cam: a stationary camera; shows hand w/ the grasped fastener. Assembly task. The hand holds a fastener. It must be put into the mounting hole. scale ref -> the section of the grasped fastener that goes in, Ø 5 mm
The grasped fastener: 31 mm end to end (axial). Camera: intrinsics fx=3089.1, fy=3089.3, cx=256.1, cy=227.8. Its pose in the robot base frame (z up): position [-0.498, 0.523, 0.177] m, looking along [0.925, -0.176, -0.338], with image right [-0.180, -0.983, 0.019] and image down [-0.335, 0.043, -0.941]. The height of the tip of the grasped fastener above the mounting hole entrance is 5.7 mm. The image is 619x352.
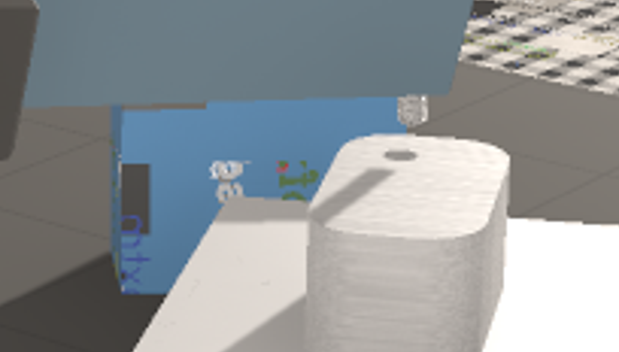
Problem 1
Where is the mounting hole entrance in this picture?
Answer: [400, 155]

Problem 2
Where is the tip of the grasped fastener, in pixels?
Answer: [412, 118]

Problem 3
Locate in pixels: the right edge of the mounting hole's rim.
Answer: [417, 155]

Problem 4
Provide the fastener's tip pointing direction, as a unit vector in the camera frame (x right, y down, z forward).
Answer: [0.06, 0.79, 0.61]

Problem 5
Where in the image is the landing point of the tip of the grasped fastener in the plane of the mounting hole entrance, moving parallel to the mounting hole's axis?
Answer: [411, 150]

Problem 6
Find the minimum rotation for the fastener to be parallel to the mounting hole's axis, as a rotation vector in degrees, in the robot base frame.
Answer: [8, 17, 0]

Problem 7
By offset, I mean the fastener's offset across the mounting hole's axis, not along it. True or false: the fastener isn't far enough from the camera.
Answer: False

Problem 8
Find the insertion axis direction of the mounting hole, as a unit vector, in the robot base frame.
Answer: [0.00, 0.00, -1.00]

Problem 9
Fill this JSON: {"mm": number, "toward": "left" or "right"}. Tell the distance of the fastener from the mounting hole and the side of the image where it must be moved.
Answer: {"mm": 1.8, "toward": "left"}

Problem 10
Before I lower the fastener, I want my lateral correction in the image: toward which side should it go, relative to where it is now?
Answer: The left.

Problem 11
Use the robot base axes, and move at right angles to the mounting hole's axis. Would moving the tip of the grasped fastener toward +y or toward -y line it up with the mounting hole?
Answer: +y

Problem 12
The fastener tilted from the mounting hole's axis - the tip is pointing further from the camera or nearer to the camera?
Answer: further
